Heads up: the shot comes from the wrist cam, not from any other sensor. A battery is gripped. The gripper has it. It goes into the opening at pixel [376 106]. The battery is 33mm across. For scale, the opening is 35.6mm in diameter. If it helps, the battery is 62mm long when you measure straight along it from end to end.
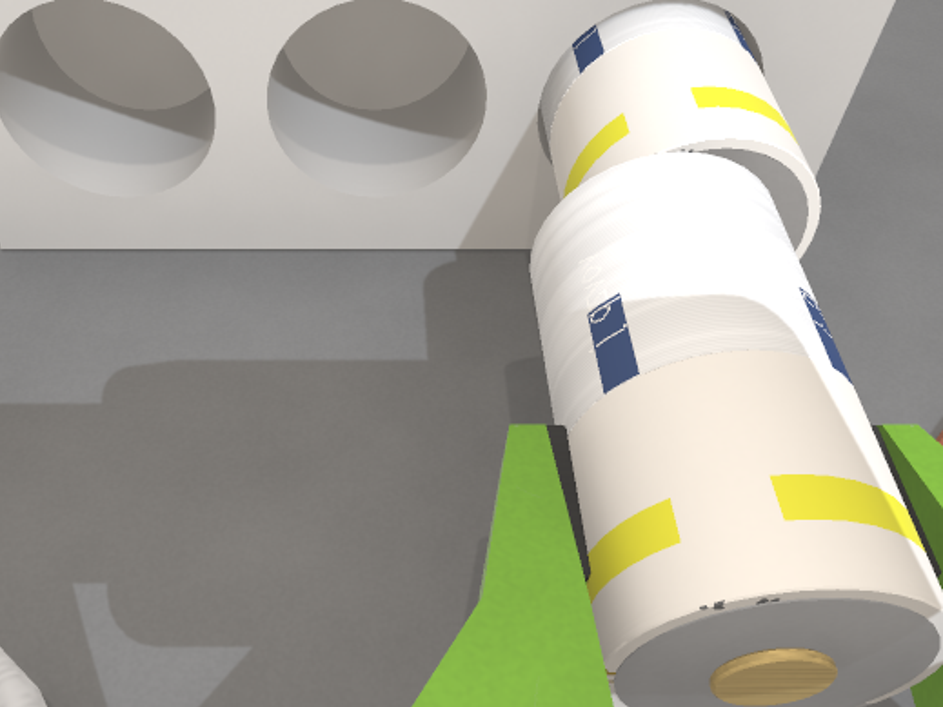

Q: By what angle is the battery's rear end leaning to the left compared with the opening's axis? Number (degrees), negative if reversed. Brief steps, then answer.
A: Tip at (649, 252)
50 mm back along its center line: (741, 571)
If it were straight, that would be at (743, 568)
The difference has a component of 1.4 px to the left
At about 10.12 px/mm, that's 1.4 / 10.12 = 0.1 mm
Its rear end leans asin(0.1 / 50) = 0° that way
Answer: 0

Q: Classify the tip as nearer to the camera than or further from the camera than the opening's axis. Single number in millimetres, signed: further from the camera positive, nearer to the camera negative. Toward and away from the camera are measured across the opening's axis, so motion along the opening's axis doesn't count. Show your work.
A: Tip at (649, 252), opening at (376, 106)
Gap along the axis ≈ 35.3 mm
Pushed straight in, it lands at (607, 109)
Its miss has a component of 51.1 px further from the camera
Scale that way ≈ 5.45 px/mm
Offset = 51.1 / 5.45 = 9.4 mm
Answer: 9.4

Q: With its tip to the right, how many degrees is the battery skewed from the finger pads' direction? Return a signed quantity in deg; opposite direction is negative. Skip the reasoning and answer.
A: 0
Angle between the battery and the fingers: 0°
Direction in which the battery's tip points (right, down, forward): [0.00, -0.79, 0.62]
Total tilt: 1°
